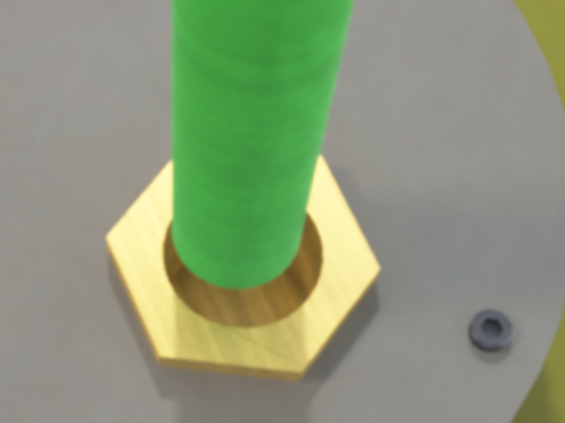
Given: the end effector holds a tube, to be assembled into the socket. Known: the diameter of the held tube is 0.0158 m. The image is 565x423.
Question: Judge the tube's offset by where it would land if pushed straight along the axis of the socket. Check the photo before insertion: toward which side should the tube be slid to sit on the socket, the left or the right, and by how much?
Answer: The right, 1.2 mm

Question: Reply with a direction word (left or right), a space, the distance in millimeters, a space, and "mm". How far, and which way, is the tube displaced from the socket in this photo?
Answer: left 1.2 mm

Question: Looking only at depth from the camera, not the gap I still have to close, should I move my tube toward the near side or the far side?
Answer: Toward the near side.

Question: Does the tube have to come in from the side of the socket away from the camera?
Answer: Yes
